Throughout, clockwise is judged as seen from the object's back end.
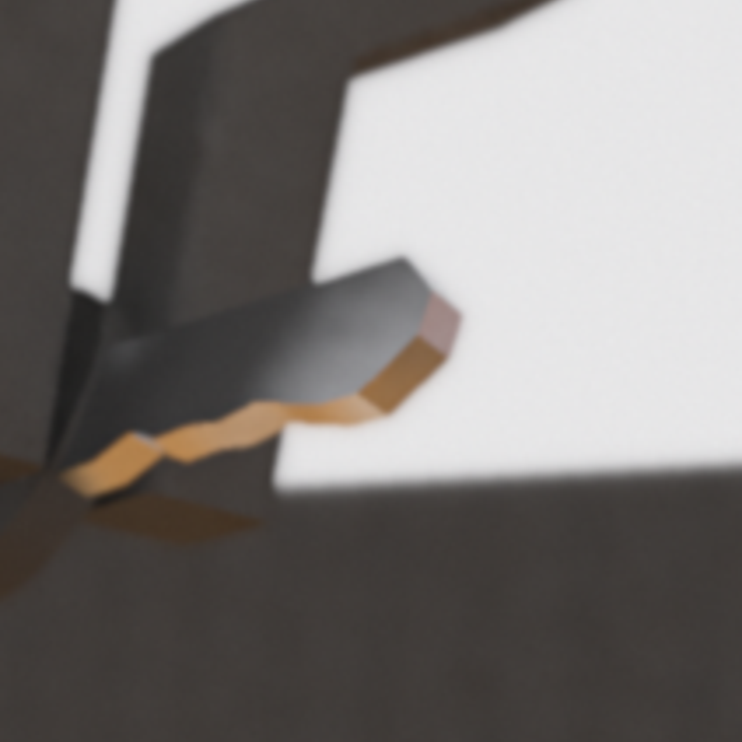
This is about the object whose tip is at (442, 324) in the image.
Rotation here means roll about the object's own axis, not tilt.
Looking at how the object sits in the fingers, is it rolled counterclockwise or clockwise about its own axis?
counterclockwise
